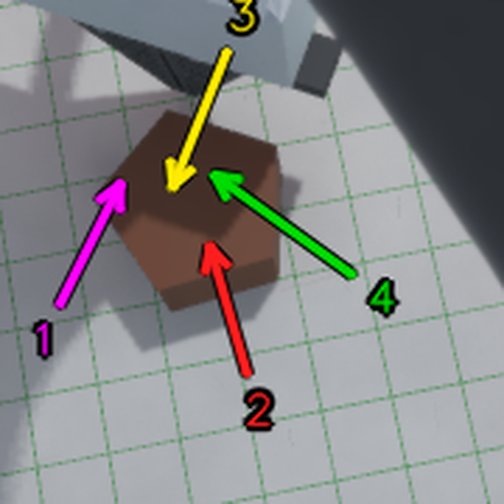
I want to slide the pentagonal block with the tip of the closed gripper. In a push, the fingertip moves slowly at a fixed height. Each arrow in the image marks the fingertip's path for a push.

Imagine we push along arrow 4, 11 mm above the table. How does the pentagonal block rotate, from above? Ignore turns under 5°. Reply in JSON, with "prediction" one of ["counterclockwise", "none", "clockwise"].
{"prediction": "counterclockwise"}
